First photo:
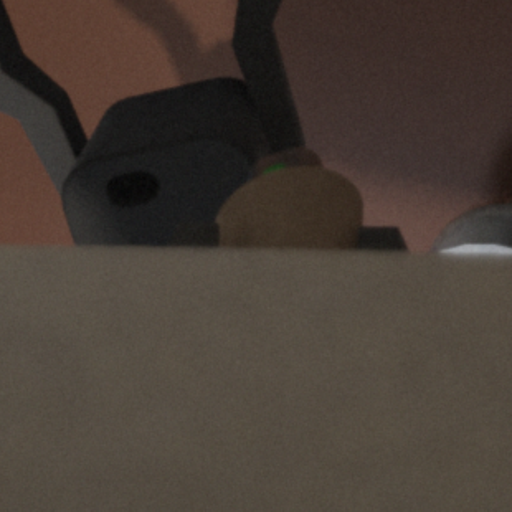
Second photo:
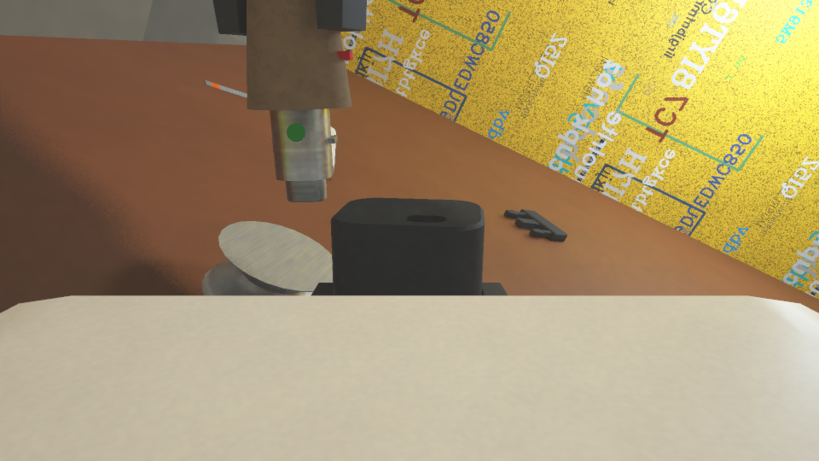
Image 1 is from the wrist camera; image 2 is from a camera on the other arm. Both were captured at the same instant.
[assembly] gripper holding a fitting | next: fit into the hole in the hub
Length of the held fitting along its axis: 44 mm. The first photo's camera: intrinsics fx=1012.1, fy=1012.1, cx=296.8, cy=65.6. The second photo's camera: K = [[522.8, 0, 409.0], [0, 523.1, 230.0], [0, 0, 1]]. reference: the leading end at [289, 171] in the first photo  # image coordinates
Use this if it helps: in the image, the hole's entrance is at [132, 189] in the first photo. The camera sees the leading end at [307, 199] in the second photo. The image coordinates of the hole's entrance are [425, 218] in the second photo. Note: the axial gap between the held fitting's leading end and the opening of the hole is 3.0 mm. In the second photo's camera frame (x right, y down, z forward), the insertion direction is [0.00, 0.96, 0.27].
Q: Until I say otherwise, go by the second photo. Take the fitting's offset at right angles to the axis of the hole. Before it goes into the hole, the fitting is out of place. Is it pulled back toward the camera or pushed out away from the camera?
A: Pushed out
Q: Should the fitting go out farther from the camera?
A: No
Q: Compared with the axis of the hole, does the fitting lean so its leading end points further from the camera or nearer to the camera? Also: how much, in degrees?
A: Further, 2°
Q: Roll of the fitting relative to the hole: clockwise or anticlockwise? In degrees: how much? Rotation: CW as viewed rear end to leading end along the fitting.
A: Anticlockwise, 7°
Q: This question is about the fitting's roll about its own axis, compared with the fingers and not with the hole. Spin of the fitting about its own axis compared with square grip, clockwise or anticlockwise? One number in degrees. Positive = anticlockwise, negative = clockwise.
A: 21
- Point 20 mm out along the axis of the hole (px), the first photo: [108, 246]
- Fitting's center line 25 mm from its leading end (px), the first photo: [288, 239]
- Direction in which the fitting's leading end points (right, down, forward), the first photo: [0.00, -0.25, 0.97]
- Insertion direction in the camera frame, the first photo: [0.01, -0.29, 0.96]
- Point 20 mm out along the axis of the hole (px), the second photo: [426, 120]
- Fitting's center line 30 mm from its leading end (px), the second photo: [295, 50]
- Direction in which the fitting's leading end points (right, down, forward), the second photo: [0.02, 0.95, 0.30]
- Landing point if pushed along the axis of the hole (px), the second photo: [307, 213]
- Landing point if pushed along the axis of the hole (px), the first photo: [290, 163]
